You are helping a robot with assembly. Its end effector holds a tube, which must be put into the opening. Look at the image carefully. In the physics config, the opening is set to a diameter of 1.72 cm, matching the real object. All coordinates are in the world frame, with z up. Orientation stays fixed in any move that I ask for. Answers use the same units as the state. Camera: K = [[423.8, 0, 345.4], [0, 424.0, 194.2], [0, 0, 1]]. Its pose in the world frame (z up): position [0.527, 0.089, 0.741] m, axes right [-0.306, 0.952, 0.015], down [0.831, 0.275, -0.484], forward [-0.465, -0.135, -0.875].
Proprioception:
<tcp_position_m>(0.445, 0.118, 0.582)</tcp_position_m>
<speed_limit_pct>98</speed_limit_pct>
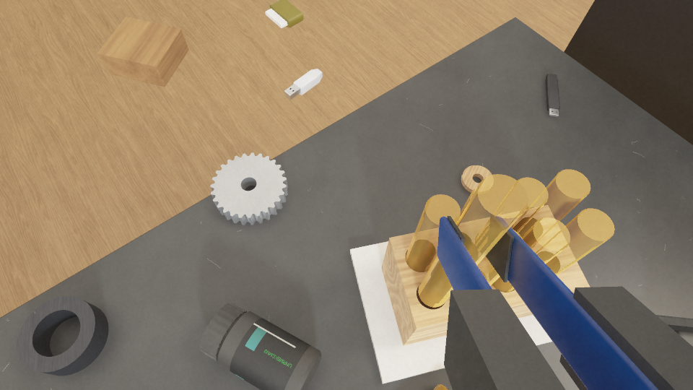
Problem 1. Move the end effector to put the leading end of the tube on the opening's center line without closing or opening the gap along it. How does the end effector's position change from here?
(0.000, 0.000, 0.000)
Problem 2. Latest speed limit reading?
98%
